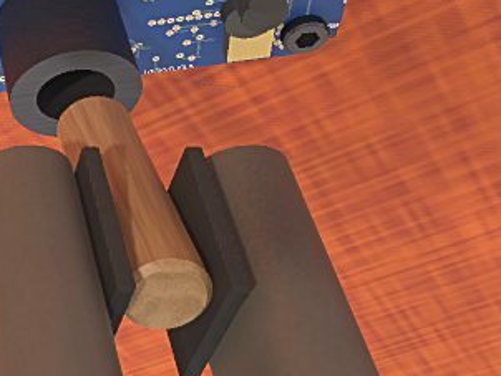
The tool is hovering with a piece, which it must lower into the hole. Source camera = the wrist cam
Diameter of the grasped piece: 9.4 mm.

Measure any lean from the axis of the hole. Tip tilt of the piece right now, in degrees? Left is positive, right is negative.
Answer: +5°
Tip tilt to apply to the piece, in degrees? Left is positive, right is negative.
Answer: -5°
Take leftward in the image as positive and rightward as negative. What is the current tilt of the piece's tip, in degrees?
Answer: 5°
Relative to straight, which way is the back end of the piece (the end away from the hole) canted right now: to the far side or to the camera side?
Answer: Camera side
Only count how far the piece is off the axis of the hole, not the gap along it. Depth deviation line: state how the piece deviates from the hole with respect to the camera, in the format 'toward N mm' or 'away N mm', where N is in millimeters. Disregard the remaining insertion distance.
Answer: toward 3.5 mm
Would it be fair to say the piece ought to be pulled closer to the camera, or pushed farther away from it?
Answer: pushed
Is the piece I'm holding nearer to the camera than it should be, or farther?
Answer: It's nearer than it should be.
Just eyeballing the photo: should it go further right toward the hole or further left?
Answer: It should go further left.
